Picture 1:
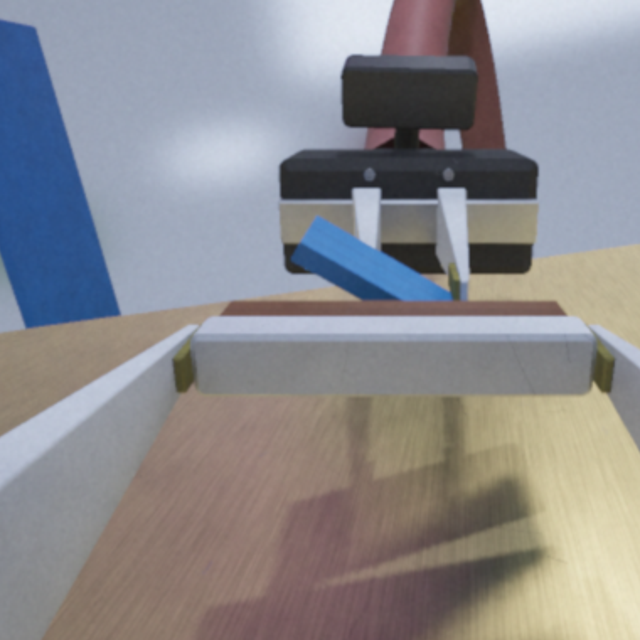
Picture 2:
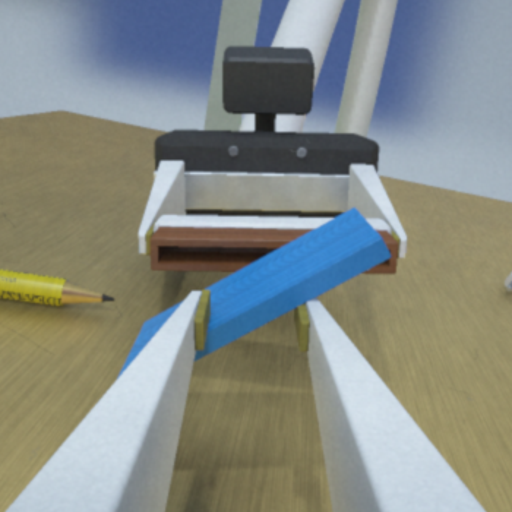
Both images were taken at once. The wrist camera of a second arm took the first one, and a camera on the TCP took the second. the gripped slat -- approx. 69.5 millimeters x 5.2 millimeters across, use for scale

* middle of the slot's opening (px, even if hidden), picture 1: (393, 321)
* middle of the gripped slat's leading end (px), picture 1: (422, 322)
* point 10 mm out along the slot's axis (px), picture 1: (393, 308)
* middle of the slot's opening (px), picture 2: (274, 256)
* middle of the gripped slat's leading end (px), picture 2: (251, 273)
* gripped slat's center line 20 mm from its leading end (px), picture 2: (250, 296)
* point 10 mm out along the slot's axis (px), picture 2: (275, 266)
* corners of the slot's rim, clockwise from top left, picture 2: (157, 245), (390, 249), (389, 267), (158, 263)
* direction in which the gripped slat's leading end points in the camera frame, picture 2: [-0.02, -0.30, 0.95]
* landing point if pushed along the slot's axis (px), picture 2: (251, 265)
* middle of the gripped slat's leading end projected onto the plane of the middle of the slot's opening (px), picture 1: (423, 333)
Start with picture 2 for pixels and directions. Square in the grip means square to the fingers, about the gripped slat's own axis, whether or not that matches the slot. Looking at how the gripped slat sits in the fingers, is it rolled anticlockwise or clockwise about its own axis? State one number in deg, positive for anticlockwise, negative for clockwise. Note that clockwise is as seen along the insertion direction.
+31
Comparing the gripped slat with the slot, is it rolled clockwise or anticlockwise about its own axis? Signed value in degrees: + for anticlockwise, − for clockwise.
+31
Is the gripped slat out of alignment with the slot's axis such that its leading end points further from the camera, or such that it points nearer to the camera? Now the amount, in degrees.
0 degrees
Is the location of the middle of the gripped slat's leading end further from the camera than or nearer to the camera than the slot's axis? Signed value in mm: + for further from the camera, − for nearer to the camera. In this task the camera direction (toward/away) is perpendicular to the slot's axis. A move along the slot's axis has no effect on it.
+2.5
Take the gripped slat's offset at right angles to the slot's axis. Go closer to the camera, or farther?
Closer.
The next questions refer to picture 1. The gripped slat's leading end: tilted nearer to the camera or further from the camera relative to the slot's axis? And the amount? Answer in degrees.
0 degrees
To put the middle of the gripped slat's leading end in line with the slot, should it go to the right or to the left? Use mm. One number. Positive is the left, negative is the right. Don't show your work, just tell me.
+6.7
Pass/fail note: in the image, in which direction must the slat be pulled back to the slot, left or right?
Left
